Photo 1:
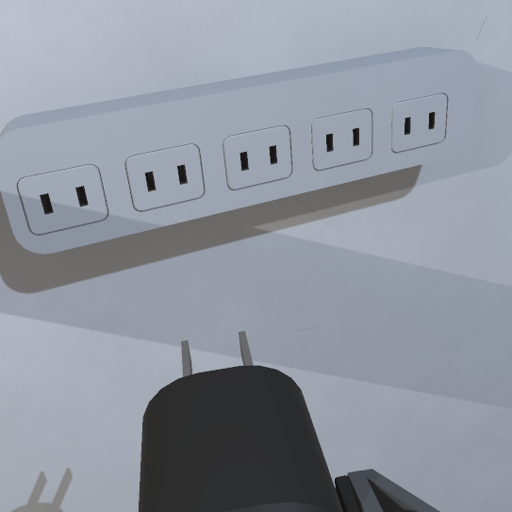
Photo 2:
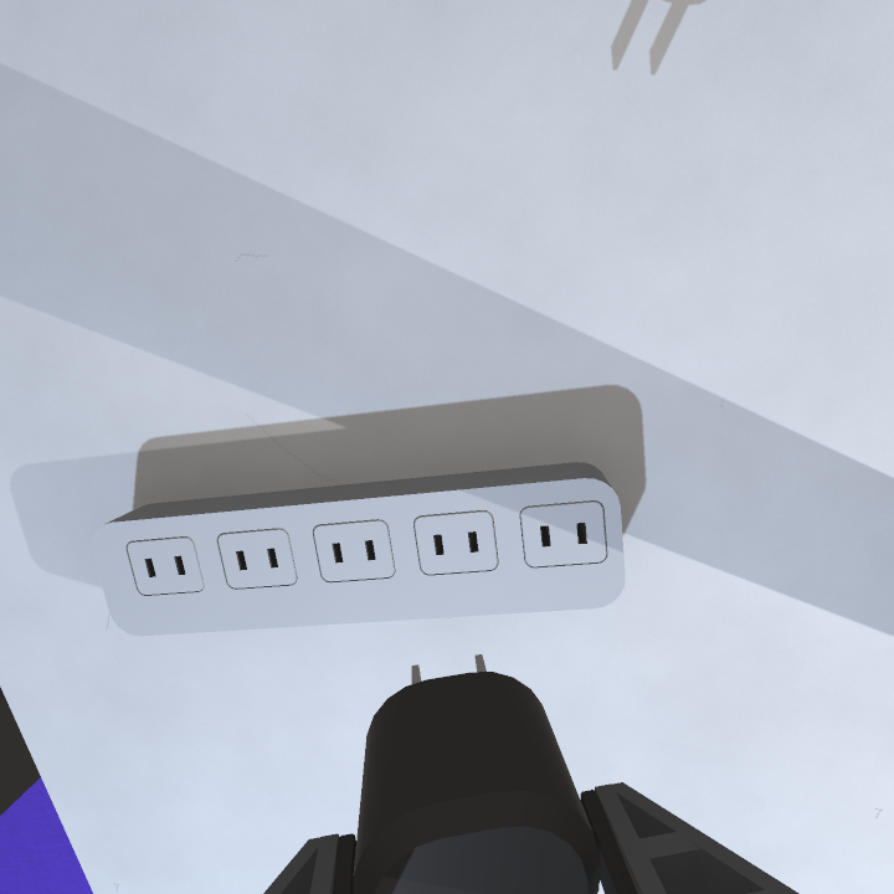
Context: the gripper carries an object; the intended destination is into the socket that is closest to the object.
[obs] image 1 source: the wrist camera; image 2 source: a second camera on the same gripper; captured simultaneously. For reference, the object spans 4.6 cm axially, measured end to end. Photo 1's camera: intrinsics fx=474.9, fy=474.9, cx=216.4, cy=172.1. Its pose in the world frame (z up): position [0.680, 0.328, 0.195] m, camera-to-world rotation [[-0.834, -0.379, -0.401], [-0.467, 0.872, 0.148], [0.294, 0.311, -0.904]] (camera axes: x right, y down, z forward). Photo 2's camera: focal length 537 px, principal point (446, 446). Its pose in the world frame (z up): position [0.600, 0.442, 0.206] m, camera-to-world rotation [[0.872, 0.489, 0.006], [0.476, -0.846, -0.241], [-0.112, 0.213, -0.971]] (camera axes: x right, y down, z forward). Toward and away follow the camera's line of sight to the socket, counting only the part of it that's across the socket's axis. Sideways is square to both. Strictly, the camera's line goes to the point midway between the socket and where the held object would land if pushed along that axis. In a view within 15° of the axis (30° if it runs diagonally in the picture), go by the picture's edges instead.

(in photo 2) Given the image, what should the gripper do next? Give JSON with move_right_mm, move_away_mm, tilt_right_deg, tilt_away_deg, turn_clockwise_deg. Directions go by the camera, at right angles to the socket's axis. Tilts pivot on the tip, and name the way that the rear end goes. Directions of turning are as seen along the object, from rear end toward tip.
{"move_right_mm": -5.2, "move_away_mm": 10.2, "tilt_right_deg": -10, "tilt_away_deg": 5, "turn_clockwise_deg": 0}
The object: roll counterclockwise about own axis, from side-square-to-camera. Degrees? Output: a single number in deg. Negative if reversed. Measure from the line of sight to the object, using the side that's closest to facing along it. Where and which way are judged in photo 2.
0
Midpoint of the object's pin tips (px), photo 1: (214, 346)
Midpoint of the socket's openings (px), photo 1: (166, 178)
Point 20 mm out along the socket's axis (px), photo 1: (177, 196)
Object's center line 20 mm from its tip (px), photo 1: (225, 422)
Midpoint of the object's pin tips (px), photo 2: (448, 673)
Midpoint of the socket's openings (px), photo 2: (455, 543)
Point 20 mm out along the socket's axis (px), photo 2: (450, 567)
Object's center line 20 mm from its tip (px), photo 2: (459, 744)
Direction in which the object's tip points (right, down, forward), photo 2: [-0.08, -0.17, 0.98]
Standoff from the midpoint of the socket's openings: 88.0 mm
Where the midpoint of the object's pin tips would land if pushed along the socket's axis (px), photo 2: (475, 520)
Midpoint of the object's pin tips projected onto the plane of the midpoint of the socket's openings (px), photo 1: (149, 201)
